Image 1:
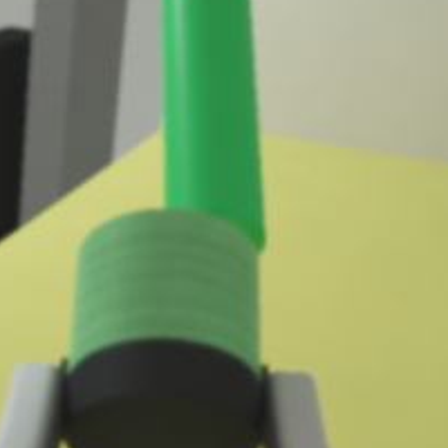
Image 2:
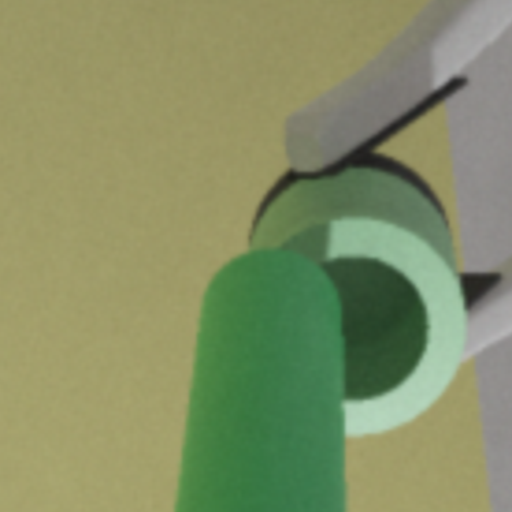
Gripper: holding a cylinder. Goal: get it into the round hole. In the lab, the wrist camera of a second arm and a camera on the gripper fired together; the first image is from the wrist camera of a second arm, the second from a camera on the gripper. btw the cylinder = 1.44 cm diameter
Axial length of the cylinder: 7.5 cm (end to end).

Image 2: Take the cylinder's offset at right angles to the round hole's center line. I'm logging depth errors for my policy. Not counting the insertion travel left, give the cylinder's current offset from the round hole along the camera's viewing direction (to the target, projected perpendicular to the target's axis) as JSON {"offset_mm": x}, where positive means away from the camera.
{"offset_mm": -4.8}
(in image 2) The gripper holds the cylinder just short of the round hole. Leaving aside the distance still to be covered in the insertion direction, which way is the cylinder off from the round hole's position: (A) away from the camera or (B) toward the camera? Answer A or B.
B
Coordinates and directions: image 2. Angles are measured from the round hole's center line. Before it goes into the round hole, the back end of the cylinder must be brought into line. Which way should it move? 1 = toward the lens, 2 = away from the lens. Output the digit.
1
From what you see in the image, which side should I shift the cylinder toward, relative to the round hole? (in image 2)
The right
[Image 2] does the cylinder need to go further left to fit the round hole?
no
